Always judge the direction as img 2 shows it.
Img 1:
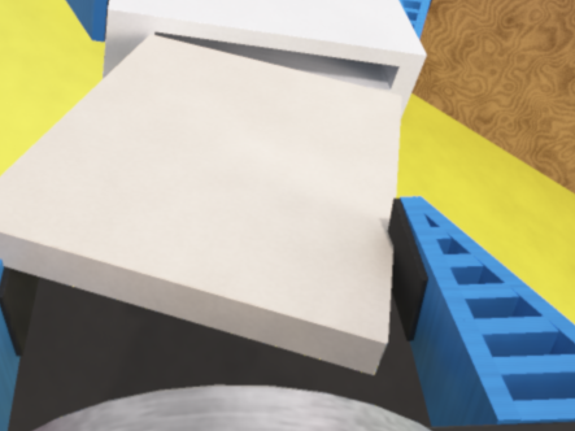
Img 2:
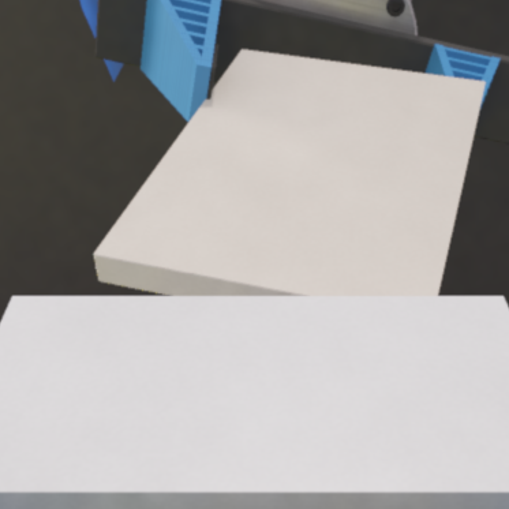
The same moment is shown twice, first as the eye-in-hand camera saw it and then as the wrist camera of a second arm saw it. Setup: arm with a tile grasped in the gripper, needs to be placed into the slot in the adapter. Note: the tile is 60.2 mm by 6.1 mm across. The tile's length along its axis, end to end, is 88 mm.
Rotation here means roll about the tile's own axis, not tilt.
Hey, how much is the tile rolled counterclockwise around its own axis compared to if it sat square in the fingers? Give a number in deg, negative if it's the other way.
+12
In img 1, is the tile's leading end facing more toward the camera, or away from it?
Away
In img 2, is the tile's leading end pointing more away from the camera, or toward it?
Toward
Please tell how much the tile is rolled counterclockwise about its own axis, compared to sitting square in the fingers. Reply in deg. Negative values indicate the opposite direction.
+12
